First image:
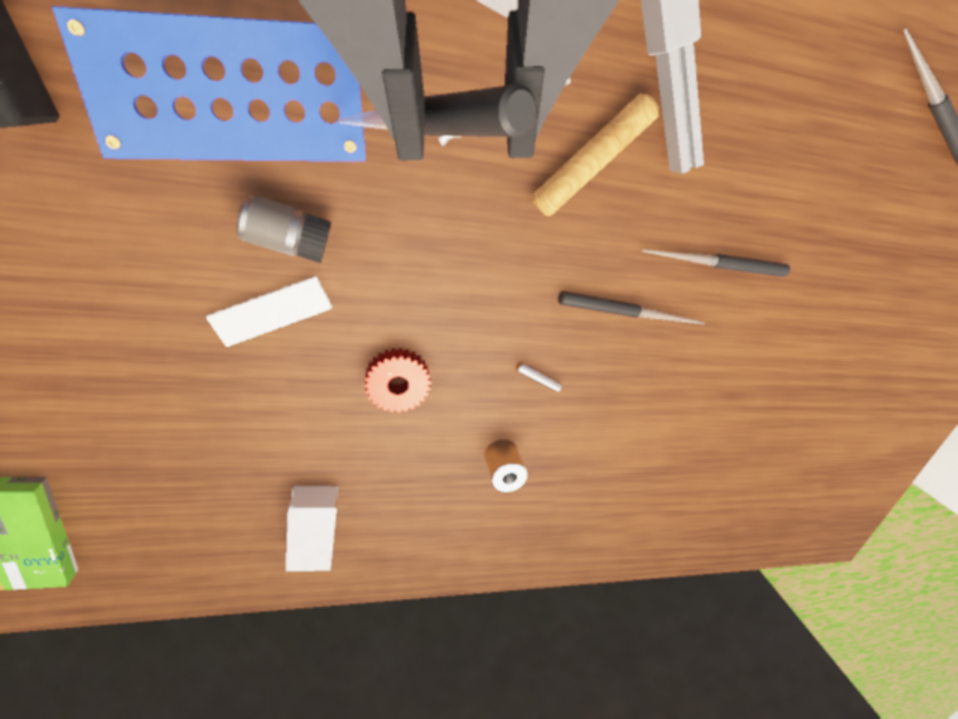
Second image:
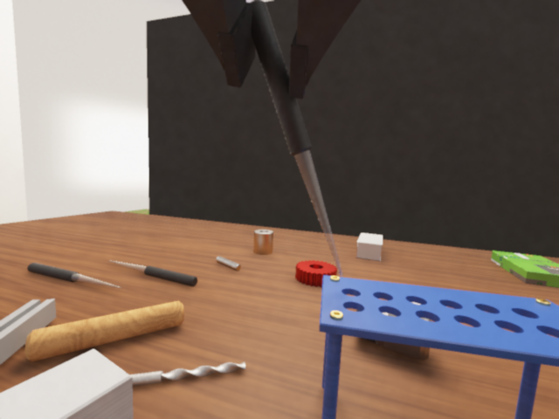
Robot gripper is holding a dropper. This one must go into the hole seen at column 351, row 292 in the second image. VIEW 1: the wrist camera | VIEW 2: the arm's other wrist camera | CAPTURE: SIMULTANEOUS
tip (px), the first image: (340, 121)
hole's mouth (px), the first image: (329, 112)
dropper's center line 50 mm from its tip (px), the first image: (392, 118)
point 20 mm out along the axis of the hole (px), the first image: (324, 113)
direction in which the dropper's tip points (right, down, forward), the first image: [-0.53, -0.38, 0.76]
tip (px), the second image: (341, 275)
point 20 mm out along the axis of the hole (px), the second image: (354, 245)
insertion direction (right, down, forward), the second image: [-0.05, 0.99, 0.12]
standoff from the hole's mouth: 6.0 mm
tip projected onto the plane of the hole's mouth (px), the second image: (340, 288)
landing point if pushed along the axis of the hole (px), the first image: (341, 120)
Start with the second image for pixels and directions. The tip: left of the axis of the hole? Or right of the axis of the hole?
left
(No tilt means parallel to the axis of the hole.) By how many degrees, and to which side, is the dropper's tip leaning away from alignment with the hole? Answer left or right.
20.7 degrees, right
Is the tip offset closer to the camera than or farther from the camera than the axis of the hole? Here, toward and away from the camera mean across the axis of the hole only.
farther
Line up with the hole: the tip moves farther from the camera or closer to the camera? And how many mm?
closer, 2.2 mm
